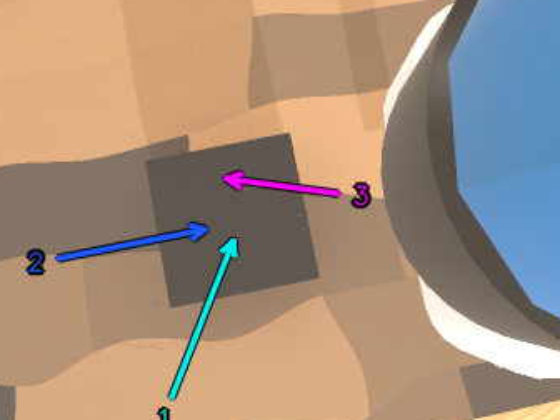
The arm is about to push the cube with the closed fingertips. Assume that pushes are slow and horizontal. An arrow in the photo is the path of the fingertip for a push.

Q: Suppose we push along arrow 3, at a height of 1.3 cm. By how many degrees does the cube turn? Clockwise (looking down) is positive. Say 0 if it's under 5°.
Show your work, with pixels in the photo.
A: The push goes from (337, 193) to (226, 178).
In the photo, it goes mostly left.
The center of mass is at (236, 224).
The push's line passes above the center of mass.
Pushing left, above the center of mass, turns it counterclockwise.
Answer: -35
